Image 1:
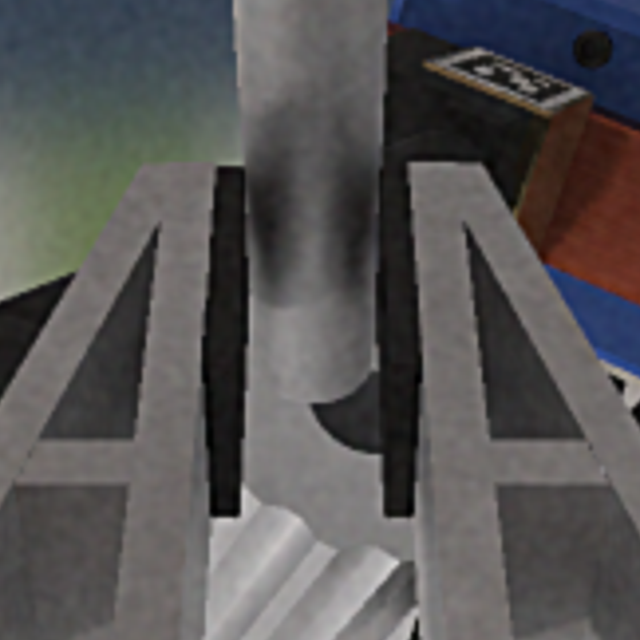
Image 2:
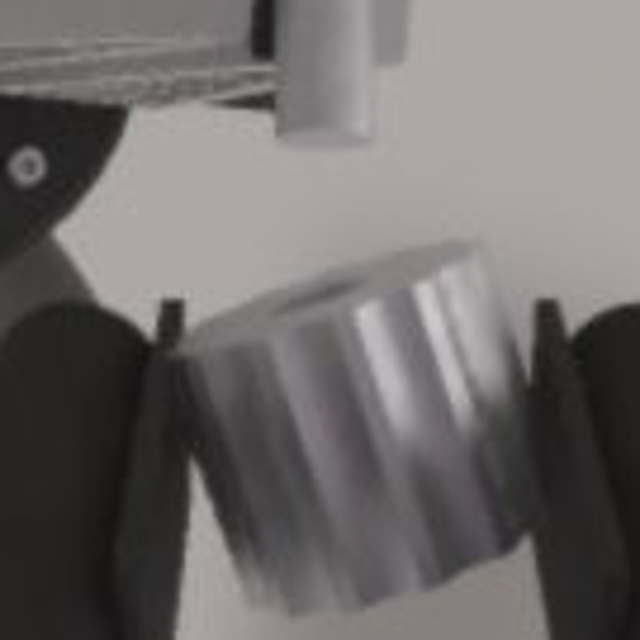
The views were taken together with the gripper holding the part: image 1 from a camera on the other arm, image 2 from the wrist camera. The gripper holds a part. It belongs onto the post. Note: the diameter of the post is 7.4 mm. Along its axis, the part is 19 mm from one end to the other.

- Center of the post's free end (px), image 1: (313, 354)
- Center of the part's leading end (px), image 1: (360, 407)
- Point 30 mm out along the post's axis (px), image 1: (315, 591)
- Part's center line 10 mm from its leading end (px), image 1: (304, 483)
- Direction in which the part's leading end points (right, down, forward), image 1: [0.39, -0.58, -0.72]
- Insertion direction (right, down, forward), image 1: [-0.01, -0.60, -0.80]
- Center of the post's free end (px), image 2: (323, 140)
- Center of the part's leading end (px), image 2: (319, 295)
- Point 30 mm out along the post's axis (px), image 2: (323, 549)
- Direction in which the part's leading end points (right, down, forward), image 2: [-0.32, -0.94, -0.15]
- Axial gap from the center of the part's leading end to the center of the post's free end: 12 mm
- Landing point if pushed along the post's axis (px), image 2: (319, 125)
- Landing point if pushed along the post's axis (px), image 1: (363, 296)

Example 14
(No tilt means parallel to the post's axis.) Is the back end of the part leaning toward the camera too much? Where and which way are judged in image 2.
No

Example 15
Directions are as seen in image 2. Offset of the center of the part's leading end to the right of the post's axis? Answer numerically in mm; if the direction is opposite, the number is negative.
0

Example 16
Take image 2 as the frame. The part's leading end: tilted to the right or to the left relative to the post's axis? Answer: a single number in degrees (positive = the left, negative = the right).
18.6

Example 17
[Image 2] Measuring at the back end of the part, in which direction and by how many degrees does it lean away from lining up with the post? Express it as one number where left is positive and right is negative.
-18.6°

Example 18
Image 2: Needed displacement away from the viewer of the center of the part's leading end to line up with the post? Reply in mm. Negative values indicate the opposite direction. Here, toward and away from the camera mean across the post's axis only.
5

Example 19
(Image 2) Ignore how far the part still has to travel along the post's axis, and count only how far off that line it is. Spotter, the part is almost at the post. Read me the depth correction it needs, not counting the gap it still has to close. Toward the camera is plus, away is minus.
-5 mm

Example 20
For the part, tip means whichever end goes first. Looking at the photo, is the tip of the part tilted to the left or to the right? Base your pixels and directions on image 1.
To the right.

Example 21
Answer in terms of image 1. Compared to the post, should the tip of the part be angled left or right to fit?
Left.

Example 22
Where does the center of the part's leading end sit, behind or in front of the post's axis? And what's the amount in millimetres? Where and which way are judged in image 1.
5 mm behind

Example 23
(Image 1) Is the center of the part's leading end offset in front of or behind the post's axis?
Behind
